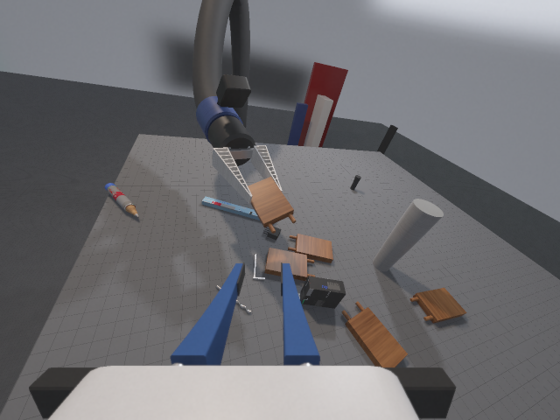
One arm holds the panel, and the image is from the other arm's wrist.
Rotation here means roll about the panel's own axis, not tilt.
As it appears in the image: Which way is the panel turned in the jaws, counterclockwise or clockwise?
counterclockwise
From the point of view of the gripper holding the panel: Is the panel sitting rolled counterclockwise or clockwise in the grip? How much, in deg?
19° clockwise
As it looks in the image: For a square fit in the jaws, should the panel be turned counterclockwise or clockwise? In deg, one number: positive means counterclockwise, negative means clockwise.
-19
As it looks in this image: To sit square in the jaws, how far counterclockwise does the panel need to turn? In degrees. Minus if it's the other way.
-19
